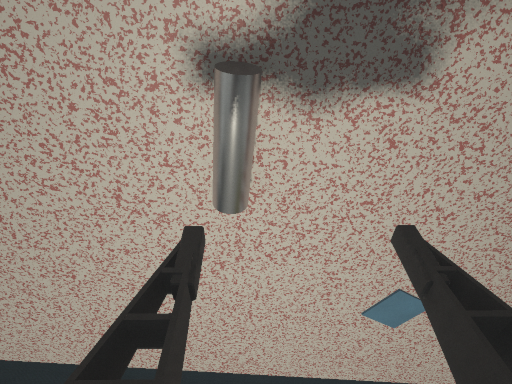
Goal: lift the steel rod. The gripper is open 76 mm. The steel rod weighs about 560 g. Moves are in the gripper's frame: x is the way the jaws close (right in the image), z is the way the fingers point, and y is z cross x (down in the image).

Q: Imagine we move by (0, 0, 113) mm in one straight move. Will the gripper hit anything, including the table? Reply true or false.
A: true

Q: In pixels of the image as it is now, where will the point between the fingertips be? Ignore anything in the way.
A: (278, 118)

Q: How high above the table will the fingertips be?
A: 8 mm
